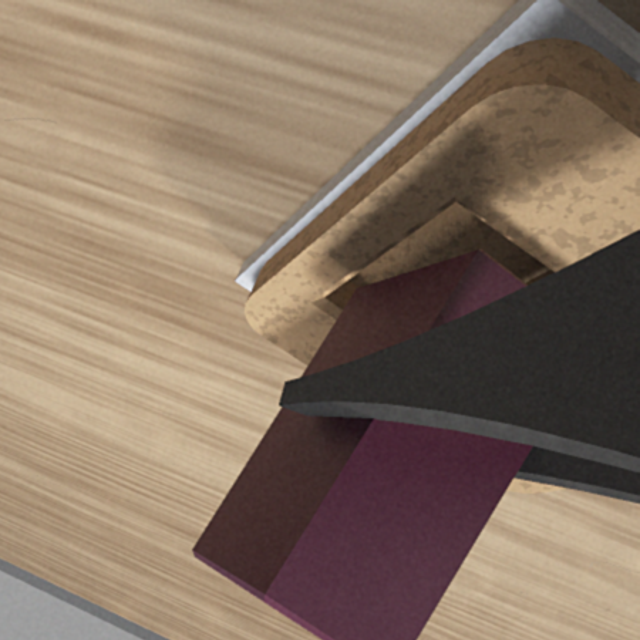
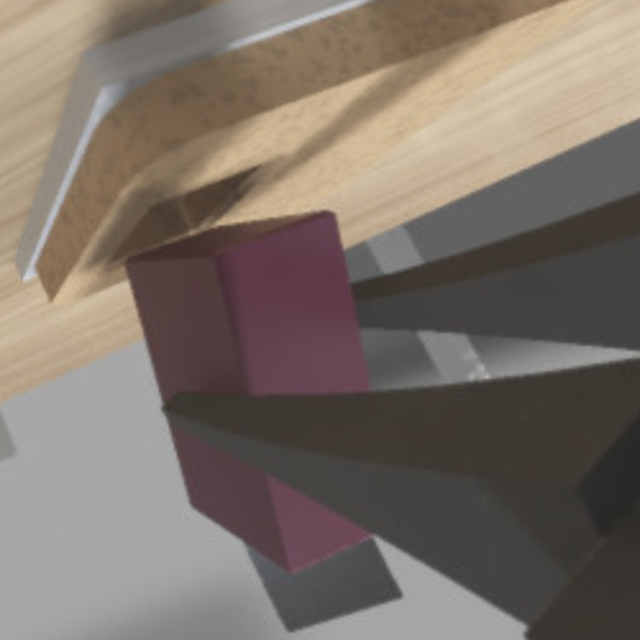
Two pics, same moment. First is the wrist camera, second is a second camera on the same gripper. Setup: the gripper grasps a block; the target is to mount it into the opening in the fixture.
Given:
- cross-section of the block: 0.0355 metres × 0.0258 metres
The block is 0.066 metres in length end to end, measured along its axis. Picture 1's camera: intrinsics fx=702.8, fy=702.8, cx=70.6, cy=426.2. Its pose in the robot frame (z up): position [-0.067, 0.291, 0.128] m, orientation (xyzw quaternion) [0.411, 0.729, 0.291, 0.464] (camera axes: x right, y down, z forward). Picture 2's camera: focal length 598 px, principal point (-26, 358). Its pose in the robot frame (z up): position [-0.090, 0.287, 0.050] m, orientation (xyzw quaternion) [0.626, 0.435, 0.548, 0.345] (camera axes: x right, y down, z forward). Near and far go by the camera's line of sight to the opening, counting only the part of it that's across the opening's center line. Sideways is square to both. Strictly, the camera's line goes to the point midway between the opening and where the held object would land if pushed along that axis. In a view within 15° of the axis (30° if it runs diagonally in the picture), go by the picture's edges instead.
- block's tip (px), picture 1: (464, 307)
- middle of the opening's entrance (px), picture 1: (433, 298)
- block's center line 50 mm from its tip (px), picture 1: (324, 533)
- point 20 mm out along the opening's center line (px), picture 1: (409, 375)
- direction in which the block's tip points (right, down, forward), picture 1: [0.54, -0.84, 0.06]
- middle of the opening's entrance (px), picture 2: (180, 223)
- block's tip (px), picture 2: (215, 236)
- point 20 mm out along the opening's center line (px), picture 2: (220, 302)
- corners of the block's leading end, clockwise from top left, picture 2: (128, 257), (217, 225), (326, 209), (213, 249)
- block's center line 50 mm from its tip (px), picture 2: (268, 453)
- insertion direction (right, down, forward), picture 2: [-0.39, -0.91, 0.16]
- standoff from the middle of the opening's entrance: 7.7 mm
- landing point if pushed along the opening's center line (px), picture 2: (199, 204)
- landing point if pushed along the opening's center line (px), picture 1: (473, 277)
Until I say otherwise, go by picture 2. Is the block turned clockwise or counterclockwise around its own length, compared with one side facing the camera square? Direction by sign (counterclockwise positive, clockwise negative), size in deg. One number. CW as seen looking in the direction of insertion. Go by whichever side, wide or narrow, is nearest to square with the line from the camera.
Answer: -33
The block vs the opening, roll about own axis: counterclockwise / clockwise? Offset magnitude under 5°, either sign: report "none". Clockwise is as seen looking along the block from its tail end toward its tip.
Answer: none
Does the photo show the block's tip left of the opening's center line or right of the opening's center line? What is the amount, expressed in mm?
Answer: right, 5.1 mm
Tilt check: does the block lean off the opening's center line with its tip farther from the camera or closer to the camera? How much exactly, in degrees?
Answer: closer, 17°
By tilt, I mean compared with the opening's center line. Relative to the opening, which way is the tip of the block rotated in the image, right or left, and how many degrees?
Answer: Right, 12 degrees
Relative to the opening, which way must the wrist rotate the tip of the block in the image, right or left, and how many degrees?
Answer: Left, 12 degrees
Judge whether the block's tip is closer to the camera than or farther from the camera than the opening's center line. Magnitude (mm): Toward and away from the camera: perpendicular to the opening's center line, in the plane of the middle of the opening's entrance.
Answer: closer, 7.9 mm
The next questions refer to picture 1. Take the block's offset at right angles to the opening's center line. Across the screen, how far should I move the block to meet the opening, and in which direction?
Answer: 5.6 mm to the left
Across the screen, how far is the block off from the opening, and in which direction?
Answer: 5.6 mm to the right
